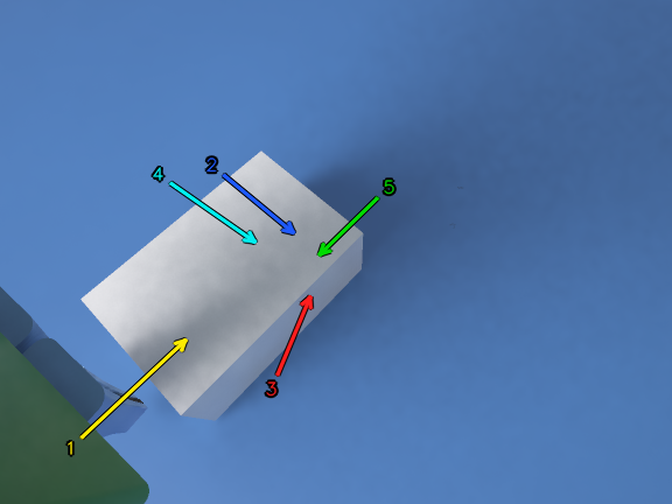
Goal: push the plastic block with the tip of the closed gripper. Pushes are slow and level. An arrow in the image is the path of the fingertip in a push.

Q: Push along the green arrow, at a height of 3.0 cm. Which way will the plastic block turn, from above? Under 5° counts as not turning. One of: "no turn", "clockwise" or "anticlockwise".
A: clockwise
